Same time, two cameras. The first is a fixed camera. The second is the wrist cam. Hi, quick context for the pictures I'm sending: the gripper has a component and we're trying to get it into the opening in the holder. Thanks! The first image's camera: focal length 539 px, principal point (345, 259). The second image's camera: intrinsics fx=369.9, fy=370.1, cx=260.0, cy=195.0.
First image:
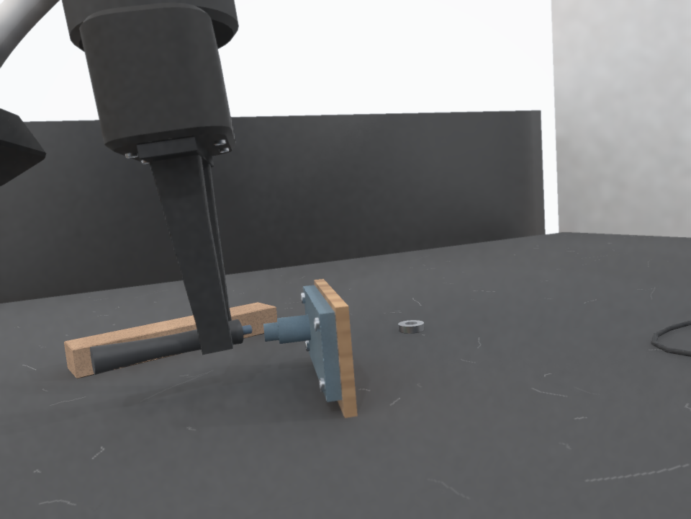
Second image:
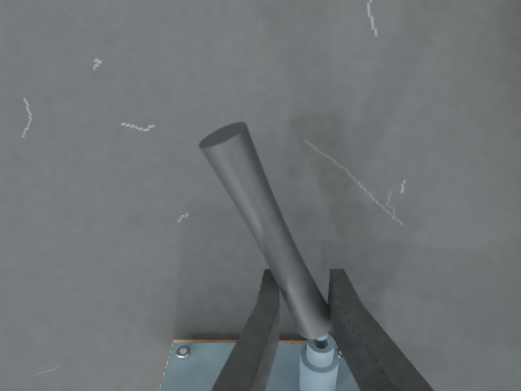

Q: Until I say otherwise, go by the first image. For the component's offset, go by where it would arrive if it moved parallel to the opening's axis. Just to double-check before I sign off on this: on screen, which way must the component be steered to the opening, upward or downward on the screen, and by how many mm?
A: Downward, 3 mm
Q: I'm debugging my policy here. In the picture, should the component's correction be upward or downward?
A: Downward
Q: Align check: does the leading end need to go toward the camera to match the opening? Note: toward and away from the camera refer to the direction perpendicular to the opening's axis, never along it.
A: No
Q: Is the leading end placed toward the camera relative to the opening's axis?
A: Yes
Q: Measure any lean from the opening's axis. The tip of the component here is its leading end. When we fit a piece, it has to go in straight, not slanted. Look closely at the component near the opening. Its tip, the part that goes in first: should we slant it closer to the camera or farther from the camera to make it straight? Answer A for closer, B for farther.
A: A
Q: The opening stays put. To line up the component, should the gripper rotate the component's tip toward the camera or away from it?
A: Rotate the tip 22° toward the camera.
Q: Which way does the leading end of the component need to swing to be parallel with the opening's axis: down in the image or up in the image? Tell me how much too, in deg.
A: Down, 5°
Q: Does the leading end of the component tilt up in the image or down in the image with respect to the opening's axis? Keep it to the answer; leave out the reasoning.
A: Up
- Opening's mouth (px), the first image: (264, 332)
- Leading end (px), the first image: (250, 329)
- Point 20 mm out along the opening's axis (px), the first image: (223, 337)
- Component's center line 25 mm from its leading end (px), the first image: (201, 338)
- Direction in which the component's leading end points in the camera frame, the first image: [0.85, -0.12, 0.51]
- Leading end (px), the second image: (321, 334)
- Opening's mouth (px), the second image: (320, 341)
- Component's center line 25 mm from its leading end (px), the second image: (294, 279)
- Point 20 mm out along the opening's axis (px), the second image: (324, 297)
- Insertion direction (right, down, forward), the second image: [0.02, 0.88, 0.48]
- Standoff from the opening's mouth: 7 mm
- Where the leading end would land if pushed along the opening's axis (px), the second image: (320, 348)
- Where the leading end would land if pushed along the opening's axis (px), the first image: (263, 327)
